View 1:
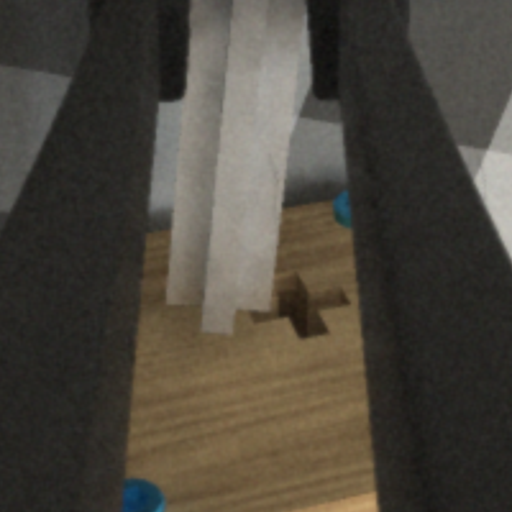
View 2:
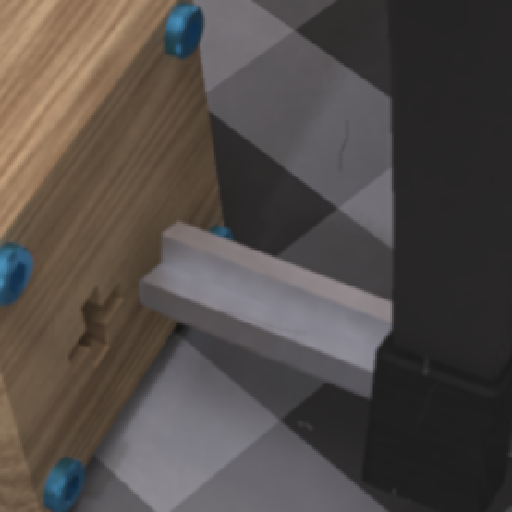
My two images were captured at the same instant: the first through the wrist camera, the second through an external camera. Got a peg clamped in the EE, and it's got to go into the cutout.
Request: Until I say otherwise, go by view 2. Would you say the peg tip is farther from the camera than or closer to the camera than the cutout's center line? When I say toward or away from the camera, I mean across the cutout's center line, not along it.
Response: Farther
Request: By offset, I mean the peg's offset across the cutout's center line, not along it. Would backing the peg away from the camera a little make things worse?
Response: Yes
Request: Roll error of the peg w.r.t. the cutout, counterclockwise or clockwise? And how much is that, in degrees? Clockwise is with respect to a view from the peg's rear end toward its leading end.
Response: 17° clockwise
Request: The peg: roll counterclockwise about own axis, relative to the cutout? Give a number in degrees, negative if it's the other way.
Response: -17
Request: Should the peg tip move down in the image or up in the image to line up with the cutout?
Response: Down
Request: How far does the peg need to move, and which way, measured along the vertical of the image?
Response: 8.2 mm toward the bottom
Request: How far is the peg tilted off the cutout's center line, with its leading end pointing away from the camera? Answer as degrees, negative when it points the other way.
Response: 5
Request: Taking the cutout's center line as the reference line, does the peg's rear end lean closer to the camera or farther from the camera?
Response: Closer
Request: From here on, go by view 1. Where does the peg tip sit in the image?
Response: [217, 302]
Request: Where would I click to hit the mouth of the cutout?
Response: [298, 304]
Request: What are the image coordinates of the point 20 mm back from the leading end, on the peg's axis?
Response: [234, 132]
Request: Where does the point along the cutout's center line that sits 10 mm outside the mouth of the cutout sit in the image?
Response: [299, 221]
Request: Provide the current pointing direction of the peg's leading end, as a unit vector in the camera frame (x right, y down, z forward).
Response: [-0.09, 0.91, 0.40]
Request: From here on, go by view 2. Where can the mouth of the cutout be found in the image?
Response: [96, 327]
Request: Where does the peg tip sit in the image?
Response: [164, 266]
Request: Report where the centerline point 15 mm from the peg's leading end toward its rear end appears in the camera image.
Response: [288, 314]
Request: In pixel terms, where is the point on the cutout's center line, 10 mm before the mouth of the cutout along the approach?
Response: [182, 358]
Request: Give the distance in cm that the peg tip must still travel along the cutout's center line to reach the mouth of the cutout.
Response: 0.33 cm
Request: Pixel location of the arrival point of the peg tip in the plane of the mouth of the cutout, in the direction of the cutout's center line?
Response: [136, 256]
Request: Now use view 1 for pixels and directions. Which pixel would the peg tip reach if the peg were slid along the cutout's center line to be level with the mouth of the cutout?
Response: [217, 329]
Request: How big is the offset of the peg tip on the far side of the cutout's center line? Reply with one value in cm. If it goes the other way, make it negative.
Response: -0.39
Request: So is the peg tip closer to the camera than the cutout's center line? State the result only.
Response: Yes
